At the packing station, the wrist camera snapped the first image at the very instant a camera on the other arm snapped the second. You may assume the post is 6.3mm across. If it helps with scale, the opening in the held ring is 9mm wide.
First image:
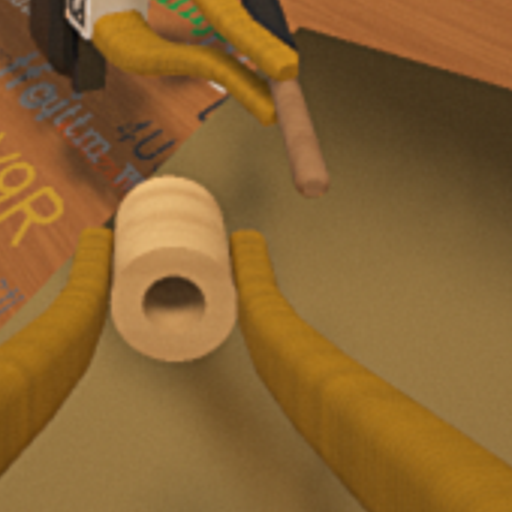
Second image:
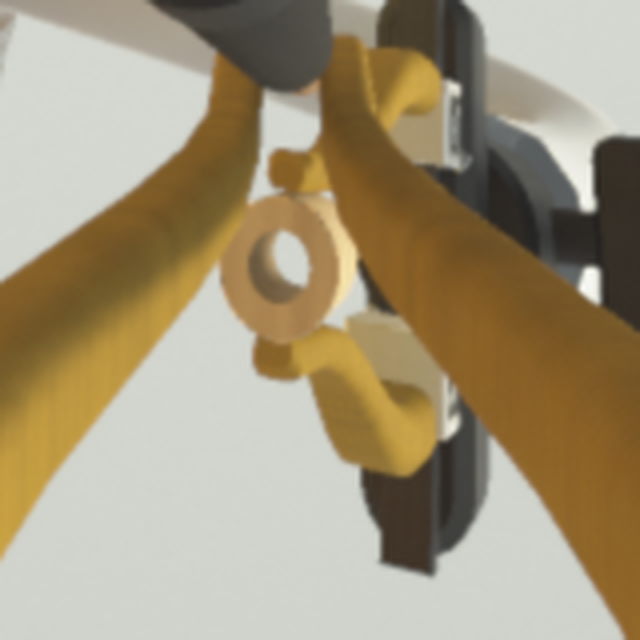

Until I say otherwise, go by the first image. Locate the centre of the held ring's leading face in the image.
(169, 225)
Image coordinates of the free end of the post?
(313, 187)
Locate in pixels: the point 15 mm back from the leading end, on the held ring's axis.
(172, 282)
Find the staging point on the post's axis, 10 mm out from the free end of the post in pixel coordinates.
(324, 225)
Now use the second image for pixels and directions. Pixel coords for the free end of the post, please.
(302, 74)
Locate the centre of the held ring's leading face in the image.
(278, 266)
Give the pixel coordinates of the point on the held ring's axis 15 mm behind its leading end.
(296, 255)
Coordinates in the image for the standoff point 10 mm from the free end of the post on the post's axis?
(304, 78)
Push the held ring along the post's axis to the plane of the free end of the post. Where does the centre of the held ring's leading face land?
(274, 272)
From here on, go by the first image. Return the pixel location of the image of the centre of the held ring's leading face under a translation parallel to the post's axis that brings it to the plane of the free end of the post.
(169, 193)
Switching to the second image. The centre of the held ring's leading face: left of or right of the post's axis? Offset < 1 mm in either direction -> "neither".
left
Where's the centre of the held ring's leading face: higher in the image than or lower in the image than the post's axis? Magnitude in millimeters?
25 mm lower
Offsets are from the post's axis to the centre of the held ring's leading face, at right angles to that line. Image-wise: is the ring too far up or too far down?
Too far down
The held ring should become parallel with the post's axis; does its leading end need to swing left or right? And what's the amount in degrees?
7.5 deg right
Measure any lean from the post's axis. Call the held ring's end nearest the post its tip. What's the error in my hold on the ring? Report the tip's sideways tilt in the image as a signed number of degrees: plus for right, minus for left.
-7.5°
